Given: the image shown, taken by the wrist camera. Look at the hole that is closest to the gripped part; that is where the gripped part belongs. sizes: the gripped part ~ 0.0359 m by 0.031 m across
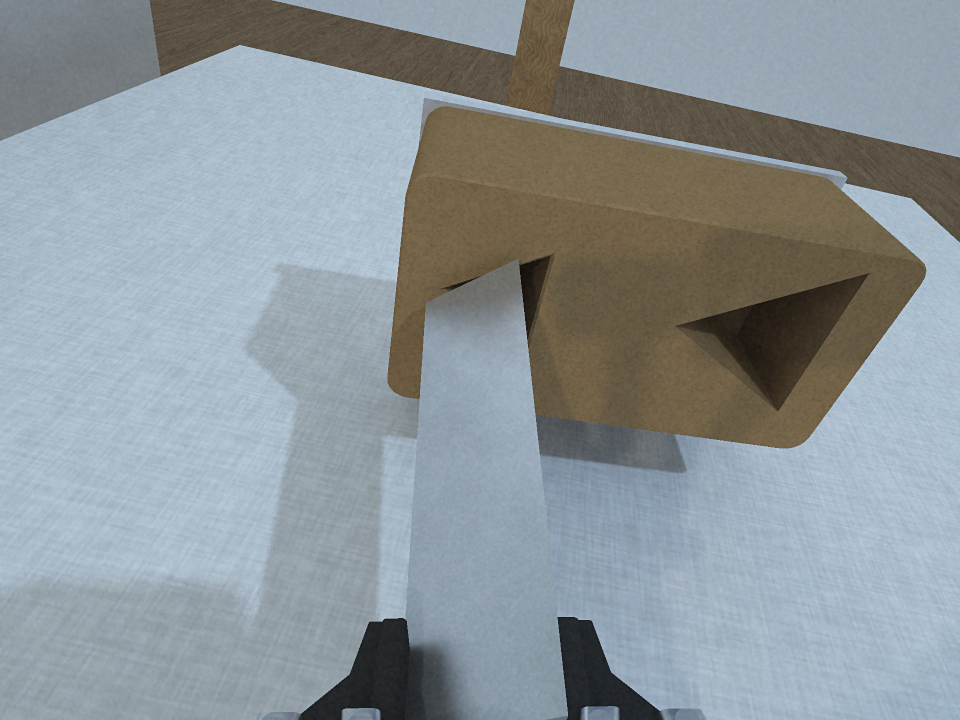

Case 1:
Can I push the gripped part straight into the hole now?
No. Tilt the gripped part's tail end 7° towards the camera, pivoting on its tip. Roll it 10° clockwise, as seen from its tail end. Move the gripped part 7.3 mm right and 1.7 mm away from the camera. Then slide it straight in.
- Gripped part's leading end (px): (486, 301)
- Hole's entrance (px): (507, 299)
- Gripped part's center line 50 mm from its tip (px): (490, 414)
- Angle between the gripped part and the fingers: 12°
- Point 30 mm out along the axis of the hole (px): (509, 351)
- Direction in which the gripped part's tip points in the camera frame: [-0.03, -0.72, 0.70]
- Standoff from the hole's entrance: 3.6 mm
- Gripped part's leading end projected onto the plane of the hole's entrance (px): (486, 296)
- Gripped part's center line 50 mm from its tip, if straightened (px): (484, 399)
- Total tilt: 7°
